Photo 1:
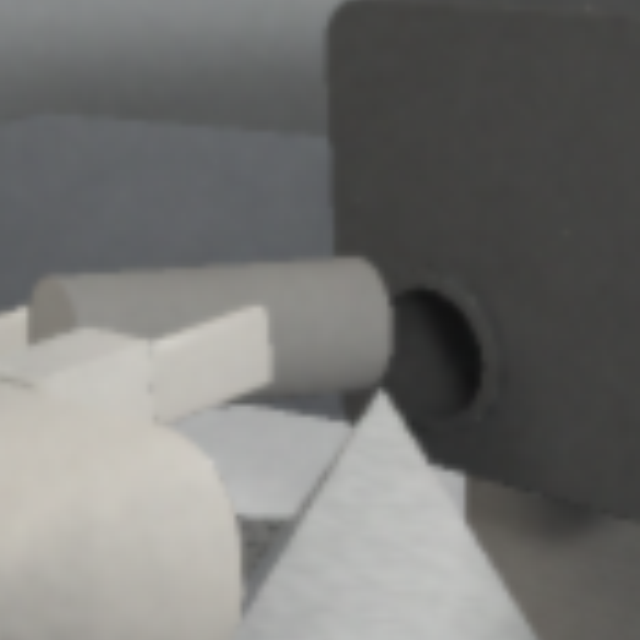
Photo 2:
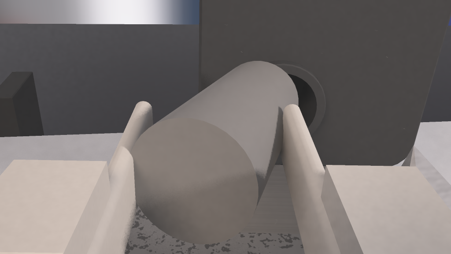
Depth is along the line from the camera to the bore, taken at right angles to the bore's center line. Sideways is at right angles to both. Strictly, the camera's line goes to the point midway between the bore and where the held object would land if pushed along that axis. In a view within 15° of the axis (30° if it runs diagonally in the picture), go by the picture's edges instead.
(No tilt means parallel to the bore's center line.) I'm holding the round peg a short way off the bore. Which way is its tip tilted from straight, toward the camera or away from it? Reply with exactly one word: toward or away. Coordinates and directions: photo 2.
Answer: away
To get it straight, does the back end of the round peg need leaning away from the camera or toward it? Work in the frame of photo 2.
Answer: Away from the camera
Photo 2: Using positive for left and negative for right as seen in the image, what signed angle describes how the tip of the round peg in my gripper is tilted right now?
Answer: -13.8°
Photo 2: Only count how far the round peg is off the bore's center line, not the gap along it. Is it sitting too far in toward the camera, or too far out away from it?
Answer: Too far in toward the camera
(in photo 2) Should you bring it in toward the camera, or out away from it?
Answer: Out away from it
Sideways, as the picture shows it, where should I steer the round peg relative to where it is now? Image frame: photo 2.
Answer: Further right
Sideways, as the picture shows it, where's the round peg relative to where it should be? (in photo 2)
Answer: Too far left
